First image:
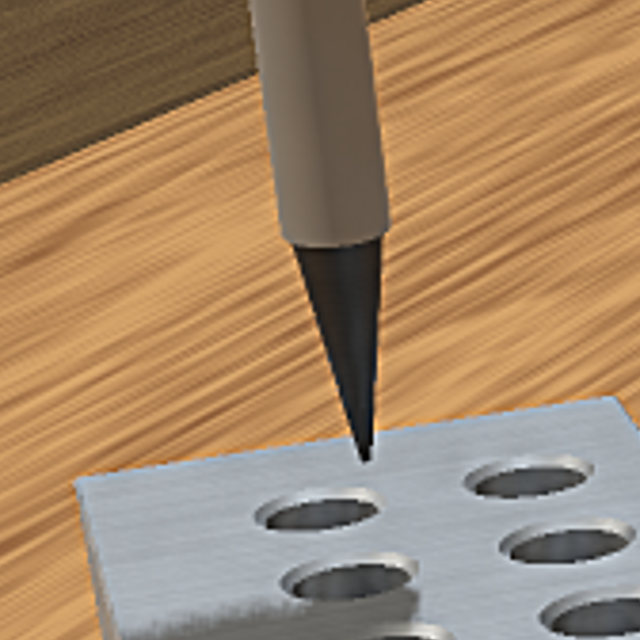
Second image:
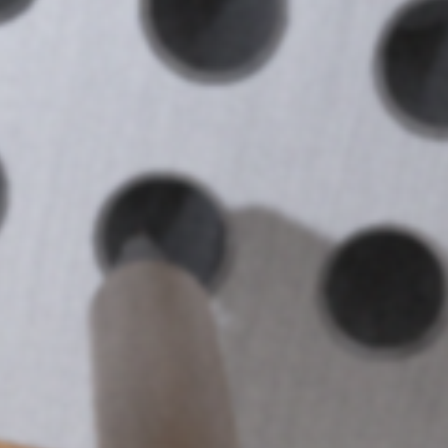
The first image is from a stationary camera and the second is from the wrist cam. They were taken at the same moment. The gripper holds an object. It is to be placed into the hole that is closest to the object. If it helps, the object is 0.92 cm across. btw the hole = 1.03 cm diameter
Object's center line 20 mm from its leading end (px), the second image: (149, 321)
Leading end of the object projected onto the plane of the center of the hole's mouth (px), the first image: (380, 560)
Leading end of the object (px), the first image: (366, 460)
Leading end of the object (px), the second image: (137, 233)
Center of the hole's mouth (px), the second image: (164, 242)
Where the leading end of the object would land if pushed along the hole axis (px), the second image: (140, 199)
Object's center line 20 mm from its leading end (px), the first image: (337, 235)
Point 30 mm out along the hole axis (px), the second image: (157, 372)

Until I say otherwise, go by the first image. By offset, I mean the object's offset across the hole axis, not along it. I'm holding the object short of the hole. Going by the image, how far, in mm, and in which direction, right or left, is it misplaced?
2.8 mm, right
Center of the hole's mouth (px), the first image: (349, 575)

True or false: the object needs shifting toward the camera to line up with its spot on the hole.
True

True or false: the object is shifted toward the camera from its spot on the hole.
False
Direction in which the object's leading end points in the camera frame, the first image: [0.04, 0.87, 0.49]

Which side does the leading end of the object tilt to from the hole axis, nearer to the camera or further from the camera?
Further

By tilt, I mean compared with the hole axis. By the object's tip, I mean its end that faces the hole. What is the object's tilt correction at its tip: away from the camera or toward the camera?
The tip needs 4° toward the camera.
